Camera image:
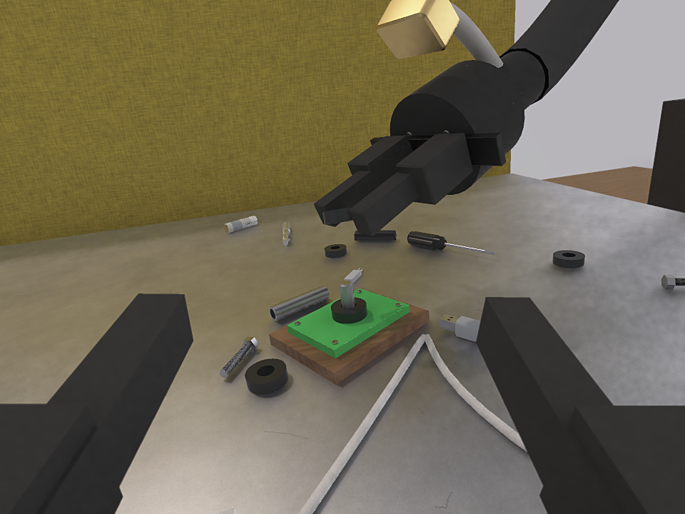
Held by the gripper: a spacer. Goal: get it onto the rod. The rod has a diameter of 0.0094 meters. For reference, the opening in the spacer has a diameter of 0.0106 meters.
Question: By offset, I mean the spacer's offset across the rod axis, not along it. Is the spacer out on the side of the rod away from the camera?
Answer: No
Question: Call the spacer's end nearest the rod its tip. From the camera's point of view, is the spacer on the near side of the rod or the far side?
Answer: The near side.
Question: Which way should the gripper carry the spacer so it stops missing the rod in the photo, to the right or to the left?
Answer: It should carry it to the left.
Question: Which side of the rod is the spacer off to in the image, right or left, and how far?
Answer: Right, 3.6 mm
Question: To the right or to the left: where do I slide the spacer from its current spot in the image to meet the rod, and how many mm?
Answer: To the left, 3.6 mm
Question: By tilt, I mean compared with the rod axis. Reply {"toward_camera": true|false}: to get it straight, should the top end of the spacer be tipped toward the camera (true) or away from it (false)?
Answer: {"toward_camera": true}
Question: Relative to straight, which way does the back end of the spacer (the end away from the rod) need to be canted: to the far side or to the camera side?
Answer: Camera side
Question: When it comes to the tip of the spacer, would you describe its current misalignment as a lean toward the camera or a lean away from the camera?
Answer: Toward
